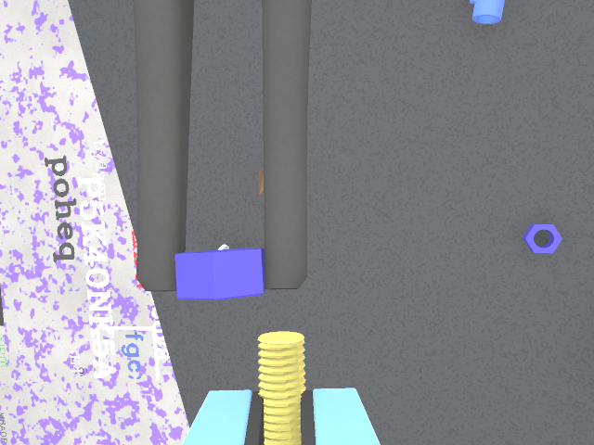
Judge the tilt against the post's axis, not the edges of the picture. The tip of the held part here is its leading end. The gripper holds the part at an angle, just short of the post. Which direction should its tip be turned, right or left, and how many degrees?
Left, 2 degrees
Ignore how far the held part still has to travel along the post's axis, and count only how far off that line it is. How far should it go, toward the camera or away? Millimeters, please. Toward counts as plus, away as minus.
-4.5 mm
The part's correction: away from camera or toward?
Away from the camera.
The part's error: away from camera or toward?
Toward the camera.
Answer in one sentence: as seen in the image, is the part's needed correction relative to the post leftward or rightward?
Its needed correction is rightward.
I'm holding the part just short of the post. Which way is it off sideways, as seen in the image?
Left.
